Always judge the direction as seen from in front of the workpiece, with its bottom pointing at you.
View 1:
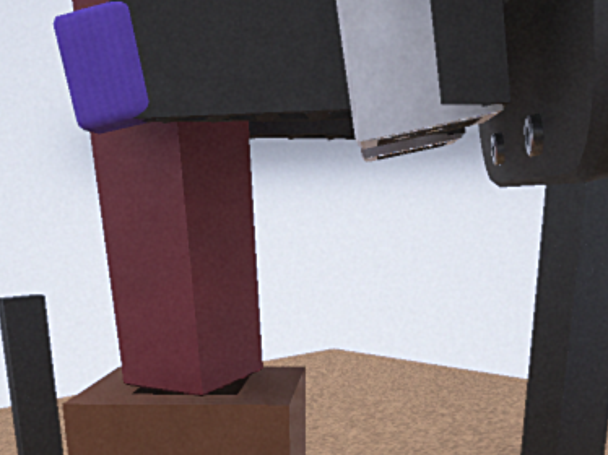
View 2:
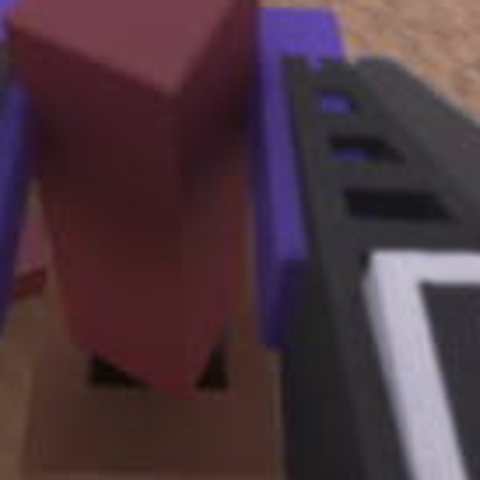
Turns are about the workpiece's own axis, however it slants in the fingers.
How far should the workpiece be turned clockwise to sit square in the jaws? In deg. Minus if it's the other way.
27
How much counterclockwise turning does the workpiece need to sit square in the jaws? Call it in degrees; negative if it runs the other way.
-27
